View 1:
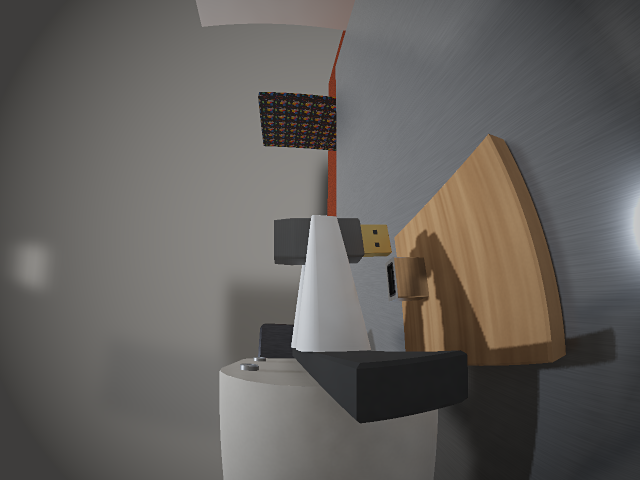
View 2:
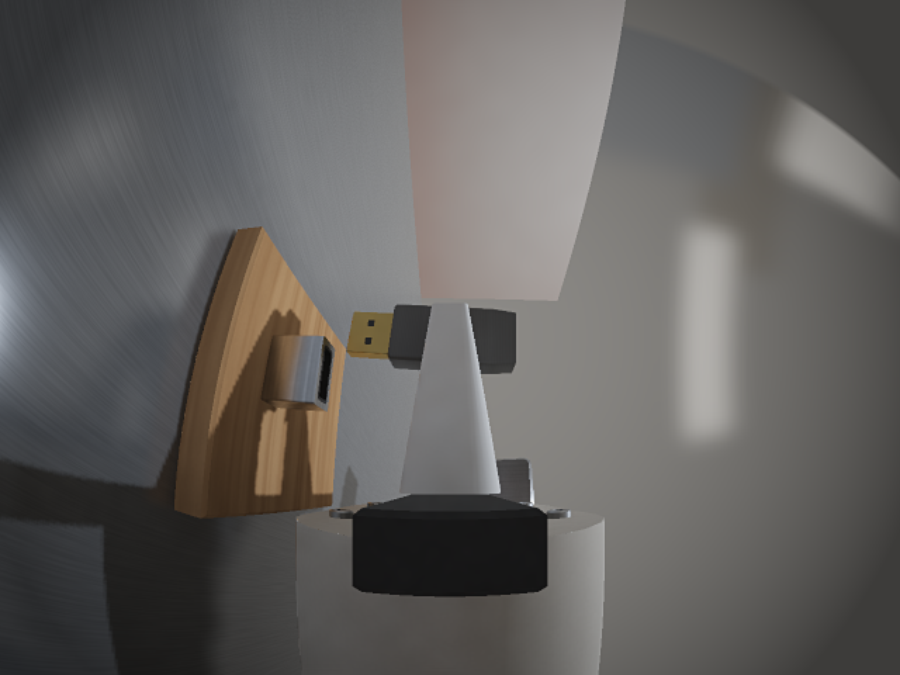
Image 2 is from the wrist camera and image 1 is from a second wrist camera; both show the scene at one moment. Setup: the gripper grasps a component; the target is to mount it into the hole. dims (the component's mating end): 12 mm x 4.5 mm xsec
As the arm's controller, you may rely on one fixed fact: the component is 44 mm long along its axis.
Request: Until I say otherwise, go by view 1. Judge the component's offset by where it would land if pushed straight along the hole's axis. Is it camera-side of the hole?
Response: Yes.

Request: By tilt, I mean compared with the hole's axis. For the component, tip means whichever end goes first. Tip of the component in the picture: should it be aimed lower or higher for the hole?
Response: lower

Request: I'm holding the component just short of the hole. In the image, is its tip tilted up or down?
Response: Up

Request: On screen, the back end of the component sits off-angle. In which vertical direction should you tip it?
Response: Up

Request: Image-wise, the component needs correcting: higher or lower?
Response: Lower

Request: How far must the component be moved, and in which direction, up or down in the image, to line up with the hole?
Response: 15.9 mm down
